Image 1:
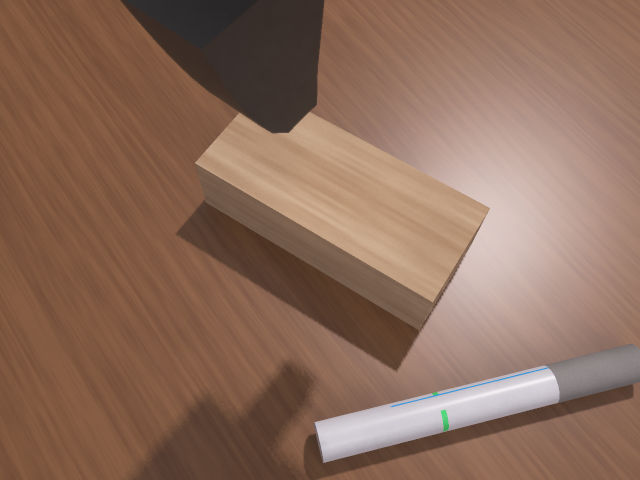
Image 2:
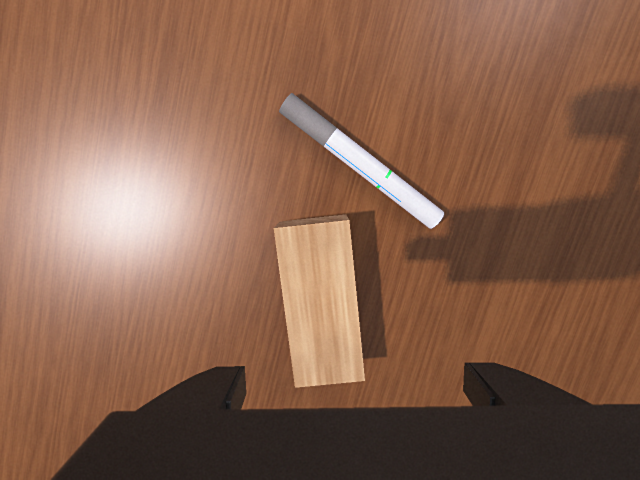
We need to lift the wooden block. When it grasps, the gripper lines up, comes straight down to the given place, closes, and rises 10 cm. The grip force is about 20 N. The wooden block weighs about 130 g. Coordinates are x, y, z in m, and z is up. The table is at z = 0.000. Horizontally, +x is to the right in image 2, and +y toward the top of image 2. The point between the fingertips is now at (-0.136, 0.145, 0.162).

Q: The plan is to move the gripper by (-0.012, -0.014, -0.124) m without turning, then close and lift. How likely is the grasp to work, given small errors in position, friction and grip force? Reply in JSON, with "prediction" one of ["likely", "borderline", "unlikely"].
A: {"prediction": "unlikely"}
